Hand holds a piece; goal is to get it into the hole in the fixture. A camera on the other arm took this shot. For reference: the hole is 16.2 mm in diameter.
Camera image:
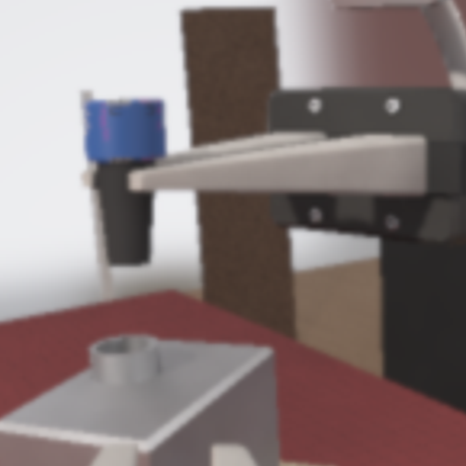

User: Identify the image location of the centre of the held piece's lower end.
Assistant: (129, 263)
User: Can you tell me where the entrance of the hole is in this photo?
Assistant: (123, 345)
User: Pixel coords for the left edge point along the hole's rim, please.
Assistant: (96, 348)
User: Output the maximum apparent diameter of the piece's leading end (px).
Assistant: 44 px
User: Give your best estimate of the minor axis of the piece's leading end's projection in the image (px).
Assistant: 7 px
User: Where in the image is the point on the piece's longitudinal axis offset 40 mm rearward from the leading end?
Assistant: (124, 117)
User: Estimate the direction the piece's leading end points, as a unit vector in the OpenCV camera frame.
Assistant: [0.02, 0.96, 0.28]
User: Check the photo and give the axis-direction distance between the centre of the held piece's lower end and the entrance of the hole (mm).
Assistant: 25.5 mm
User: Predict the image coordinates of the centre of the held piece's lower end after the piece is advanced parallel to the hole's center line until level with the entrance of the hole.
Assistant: (138, 351)
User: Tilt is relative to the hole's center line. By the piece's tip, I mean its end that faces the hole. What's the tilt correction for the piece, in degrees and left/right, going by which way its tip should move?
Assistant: 4° right
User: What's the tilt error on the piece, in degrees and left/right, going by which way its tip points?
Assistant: 4° left
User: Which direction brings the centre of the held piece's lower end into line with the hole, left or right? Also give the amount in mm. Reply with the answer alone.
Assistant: left, 4.0 mm
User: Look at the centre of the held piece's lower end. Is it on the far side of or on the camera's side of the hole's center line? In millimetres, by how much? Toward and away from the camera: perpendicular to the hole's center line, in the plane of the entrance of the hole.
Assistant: Can't tell exactly from this view: somewhere between 13.0 mm to the camera's side and 1.0 mm to the far side. I'd look again from closer, or from another side.
